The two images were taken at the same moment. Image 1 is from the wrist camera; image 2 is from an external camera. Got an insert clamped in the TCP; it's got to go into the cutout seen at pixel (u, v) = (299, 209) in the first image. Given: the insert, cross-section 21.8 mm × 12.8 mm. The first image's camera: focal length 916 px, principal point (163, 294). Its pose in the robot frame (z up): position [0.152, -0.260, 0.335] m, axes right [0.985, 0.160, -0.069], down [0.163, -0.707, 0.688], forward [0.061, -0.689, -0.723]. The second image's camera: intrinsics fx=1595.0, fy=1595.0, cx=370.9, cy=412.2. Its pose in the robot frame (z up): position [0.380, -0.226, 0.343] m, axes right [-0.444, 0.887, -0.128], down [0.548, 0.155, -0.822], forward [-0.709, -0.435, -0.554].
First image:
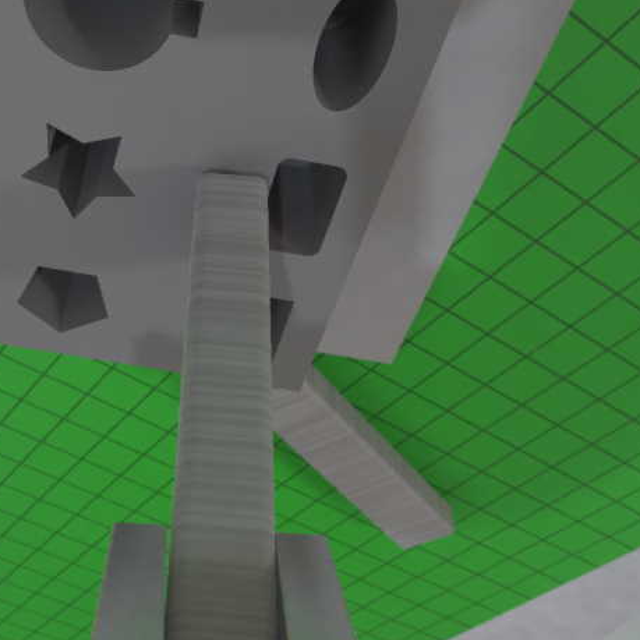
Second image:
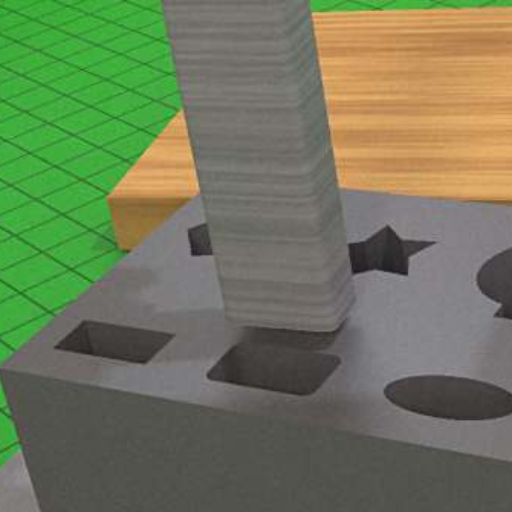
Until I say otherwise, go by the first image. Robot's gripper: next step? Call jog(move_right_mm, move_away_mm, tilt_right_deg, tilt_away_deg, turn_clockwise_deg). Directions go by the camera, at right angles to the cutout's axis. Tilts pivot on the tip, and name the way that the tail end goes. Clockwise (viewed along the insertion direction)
jog(13.5, 0.4, 0, 0, 6)
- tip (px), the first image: (227, 221)
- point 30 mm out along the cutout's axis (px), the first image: (306, 321)
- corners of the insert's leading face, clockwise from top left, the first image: (198, 172), (269, 177), (254, 267), (189, 262)
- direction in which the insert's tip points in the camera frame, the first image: [0.07, -0.69, 0.72]
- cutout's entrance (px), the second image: (273, 367)
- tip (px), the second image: (291, 309)
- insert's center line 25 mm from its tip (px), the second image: (268, 185)
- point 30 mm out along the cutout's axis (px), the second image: (243, 215)
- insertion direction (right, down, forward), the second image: [0.13, 0.82, 0.55]
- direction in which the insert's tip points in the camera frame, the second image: [0.13, 0.82, 0.55]
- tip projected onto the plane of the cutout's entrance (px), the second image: (294, 327)
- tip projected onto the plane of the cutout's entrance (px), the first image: (228, 209)
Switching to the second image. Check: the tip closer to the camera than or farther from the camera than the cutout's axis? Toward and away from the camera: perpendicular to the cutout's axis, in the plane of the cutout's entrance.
farther
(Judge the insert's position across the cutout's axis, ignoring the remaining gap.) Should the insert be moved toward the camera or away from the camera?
toward the camera
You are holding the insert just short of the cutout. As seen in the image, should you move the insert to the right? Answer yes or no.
No
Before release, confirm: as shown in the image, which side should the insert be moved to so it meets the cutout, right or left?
Left
